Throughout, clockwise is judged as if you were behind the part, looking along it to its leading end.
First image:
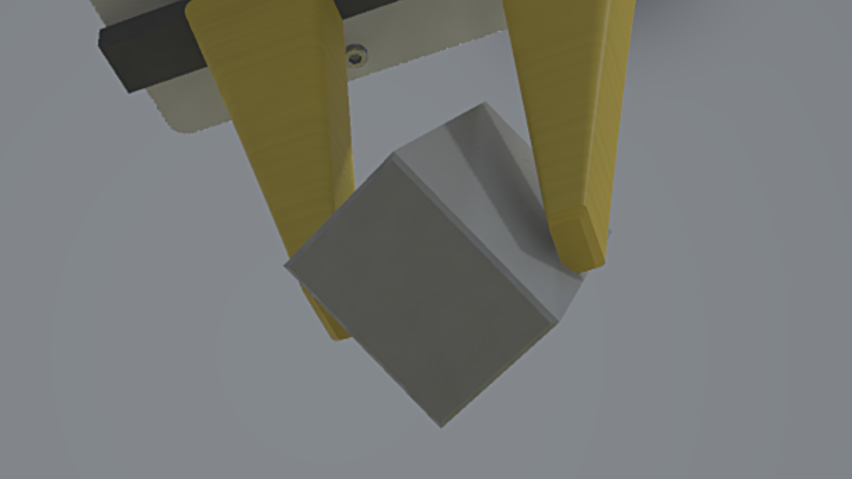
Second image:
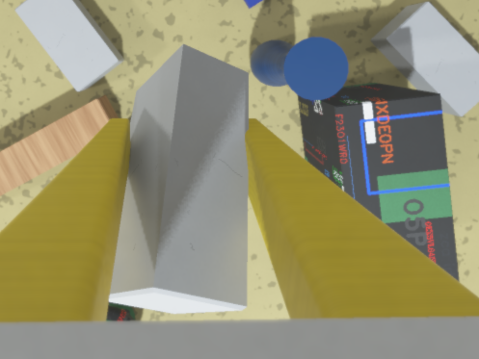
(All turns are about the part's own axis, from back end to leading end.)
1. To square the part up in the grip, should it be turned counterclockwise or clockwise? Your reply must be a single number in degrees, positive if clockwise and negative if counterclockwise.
-28
